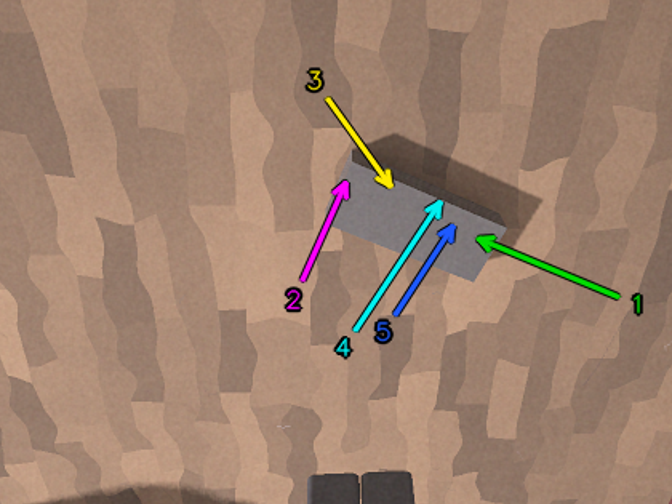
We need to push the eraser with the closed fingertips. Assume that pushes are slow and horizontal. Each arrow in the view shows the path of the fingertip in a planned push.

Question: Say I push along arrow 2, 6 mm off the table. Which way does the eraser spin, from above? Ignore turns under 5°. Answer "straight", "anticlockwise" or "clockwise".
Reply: clockwise

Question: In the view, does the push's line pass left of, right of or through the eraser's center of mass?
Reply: Left of it

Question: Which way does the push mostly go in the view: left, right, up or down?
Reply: up

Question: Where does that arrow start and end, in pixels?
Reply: From (302, 279) to (345, 183)
